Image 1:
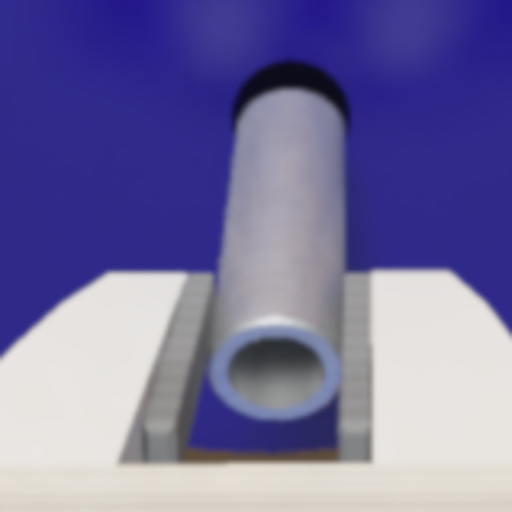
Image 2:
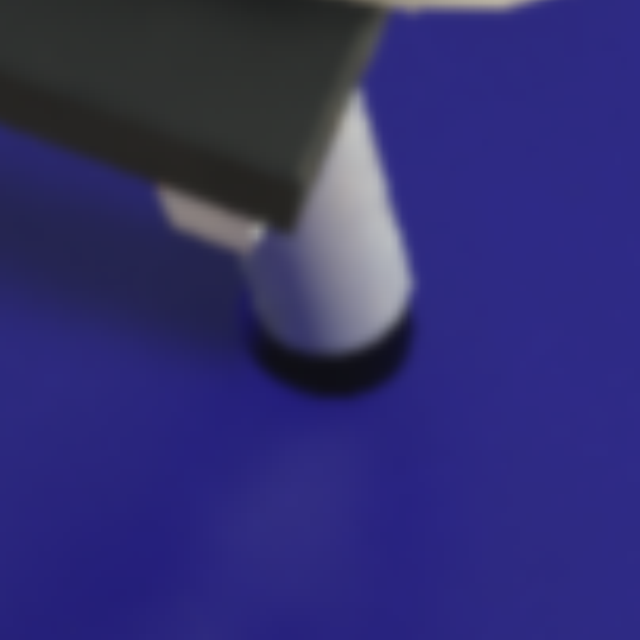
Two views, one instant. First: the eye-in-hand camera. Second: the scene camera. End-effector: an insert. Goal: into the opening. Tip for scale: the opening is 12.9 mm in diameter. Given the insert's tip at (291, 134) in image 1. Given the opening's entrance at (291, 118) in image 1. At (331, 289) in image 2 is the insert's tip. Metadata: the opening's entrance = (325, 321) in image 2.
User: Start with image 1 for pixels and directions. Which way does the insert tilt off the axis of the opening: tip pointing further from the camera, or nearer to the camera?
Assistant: nearer
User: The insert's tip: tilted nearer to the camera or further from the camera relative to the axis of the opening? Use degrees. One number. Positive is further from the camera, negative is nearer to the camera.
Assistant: -16
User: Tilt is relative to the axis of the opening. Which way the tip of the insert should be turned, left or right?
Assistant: It should be turned to the right.
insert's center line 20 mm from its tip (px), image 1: (282, 272)
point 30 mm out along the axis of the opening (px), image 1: (269, 239)
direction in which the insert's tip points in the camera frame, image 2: [0.27, 0.71, 0.65]
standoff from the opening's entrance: 4.9 mm
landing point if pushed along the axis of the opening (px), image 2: (324, 324)
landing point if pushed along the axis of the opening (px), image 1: (293, 118)
